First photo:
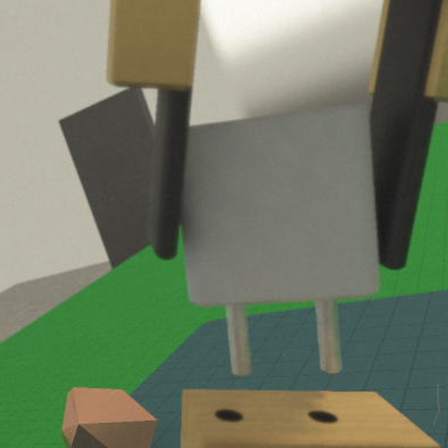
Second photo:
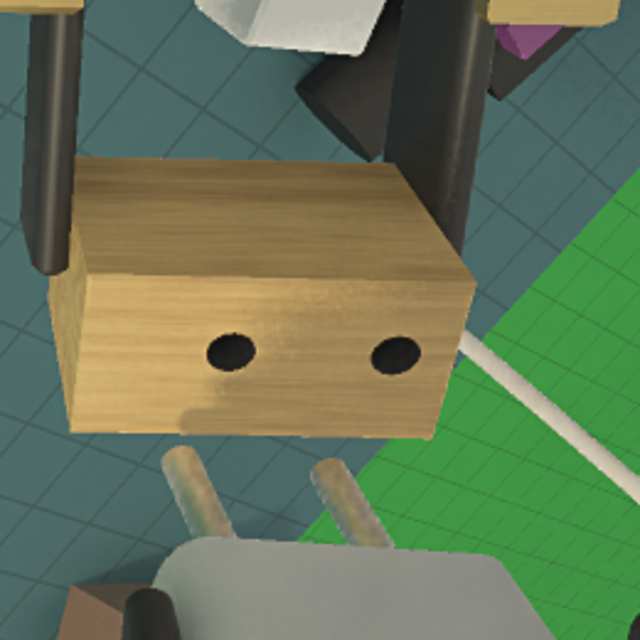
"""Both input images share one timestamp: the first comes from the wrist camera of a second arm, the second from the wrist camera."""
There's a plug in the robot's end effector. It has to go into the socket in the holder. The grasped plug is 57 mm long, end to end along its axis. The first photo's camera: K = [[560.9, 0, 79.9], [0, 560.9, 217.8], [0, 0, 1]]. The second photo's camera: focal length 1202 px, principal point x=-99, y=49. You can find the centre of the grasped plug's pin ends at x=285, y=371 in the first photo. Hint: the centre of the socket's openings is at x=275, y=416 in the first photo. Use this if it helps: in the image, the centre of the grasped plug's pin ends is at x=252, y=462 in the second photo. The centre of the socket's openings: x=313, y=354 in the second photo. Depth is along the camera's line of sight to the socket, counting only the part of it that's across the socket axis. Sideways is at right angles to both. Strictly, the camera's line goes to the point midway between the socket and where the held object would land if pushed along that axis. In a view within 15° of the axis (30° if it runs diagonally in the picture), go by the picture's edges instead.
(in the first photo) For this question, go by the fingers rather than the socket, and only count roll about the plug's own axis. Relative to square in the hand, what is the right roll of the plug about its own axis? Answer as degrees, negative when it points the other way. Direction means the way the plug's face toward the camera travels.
-12

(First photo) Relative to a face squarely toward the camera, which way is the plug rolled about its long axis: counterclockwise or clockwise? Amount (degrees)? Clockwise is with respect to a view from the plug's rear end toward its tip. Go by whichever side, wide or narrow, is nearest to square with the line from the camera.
counterclockwise, 6 degrees

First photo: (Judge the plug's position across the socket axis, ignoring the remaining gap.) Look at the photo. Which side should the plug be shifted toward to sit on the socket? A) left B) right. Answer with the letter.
A

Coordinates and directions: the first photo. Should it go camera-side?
Yes.

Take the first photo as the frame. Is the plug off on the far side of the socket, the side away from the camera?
Yes

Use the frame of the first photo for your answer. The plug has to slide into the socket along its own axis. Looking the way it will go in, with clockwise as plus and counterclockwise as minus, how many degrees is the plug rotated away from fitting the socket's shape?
+12°

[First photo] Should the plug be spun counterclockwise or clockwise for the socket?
Counterclockwise
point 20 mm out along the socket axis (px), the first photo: x=281, y=320
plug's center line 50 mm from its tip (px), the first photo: x=266, y=148
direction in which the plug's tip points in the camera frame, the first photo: [0.12, 0.99, 0.11]
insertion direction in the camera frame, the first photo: [-0.01, 0.99, 0.12]
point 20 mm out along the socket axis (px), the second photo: x=374, y=486
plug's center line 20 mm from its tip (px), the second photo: x=329, y=609
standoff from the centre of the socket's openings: 4.4 mm
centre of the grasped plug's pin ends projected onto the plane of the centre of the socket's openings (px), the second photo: x=243, y=435
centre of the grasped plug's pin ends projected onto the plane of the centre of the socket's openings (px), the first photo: x=284, y=390

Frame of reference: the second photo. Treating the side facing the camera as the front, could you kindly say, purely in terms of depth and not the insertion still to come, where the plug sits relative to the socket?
Behind it
